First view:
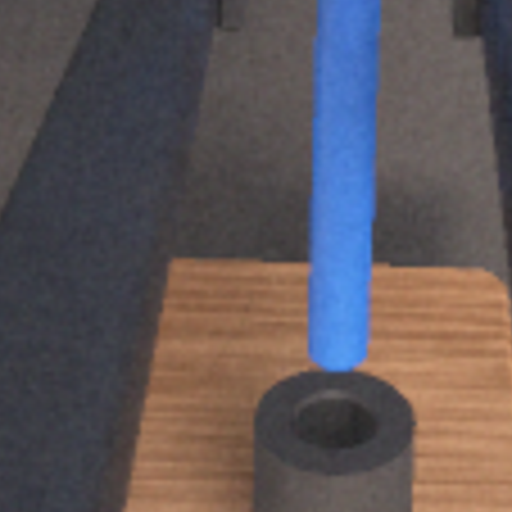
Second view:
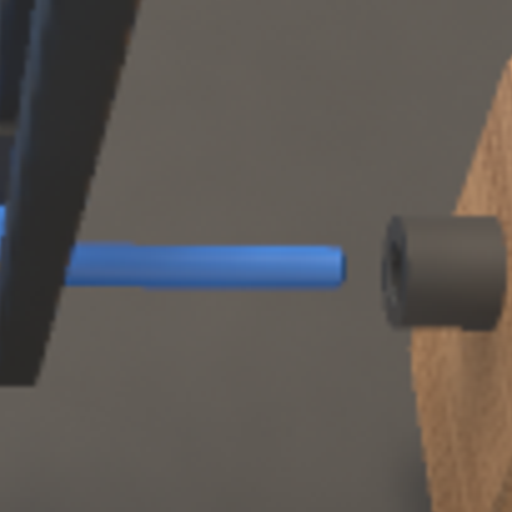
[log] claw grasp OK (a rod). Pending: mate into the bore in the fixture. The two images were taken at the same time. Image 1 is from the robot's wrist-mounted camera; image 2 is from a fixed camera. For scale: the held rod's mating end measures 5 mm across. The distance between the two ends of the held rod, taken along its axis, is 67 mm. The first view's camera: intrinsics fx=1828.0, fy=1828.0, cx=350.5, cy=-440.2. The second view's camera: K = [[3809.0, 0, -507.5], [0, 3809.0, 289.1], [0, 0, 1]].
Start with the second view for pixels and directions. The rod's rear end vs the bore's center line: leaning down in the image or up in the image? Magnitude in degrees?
0°
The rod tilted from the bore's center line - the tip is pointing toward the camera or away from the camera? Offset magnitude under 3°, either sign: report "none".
none
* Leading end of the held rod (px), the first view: x=337, y=358
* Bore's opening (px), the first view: x=335, y=419
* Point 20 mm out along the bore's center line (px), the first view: x=342, y=199
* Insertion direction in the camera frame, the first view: [-0.03, 0.98, 0.20]
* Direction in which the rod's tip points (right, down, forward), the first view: [-0.03, 0.98, 0.20]
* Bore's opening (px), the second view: x=394, y=271
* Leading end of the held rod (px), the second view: x=343, y=268
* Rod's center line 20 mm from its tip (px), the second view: x=171, y=266
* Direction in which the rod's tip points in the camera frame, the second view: [1.00, 0.01, -0.01]
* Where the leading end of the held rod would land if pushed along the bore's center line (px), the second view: x=395, y=269
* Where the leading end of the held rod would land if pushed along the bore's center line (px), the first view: x=335, y=423
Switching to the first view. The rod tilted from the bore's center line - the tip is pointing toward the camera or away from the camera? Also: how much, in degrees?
0°
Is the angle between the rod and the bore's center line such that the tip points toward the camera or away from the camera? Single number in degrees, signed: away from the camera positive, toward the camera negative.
0
